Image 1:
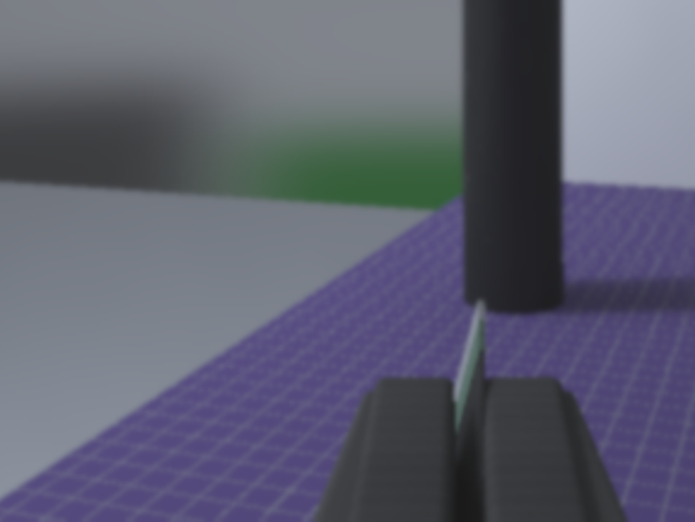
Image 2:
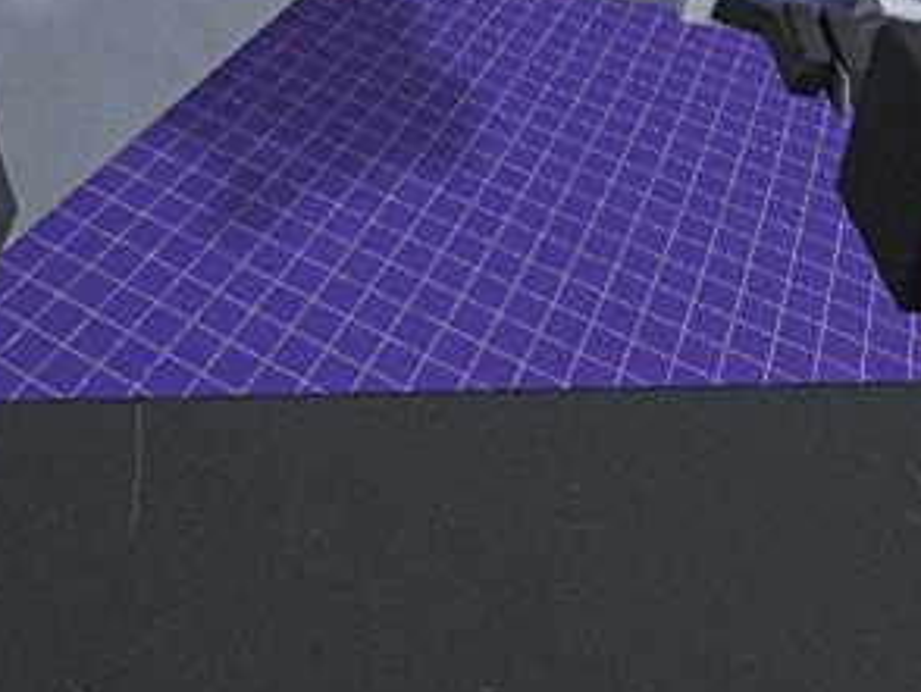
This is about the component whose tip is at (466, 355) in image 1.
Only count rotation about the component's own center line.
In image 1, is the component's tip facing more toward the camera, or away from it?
away

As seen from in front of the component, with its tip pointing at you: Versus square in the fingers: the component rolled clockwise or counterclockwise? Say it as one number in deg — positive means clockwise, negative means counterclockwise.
-15

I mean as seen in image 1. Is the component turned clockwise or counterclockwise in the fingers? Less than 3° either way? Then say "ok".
clockwise
